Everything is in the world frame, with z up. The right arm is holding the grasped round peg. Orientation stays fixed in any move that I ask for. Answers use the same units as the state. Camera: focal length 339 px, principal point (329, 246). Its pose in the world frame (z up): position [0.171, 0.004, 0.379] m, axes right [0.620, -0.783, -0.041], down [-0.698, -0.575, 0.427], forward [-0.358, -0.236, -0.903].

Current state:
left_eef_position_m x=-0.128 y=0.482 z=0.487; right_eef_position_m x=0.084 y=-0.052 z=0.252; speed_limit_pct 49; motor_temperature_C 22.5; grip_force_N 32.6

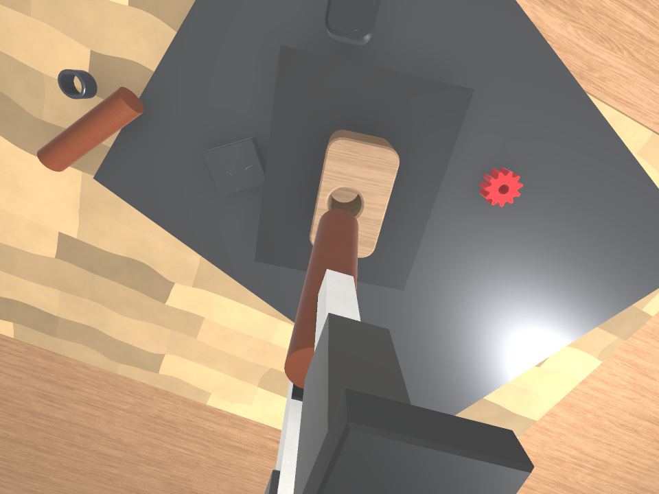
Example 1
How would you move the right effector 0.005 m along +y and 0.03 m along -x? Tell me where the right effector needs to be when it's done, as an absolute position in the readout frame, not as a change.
x=0.054 y=-0.047 z=0.252
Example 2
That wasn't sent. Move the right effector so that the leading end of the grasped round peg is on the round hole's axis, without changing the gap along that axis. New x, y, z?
x=0.087 y=-0.055 z=0.252
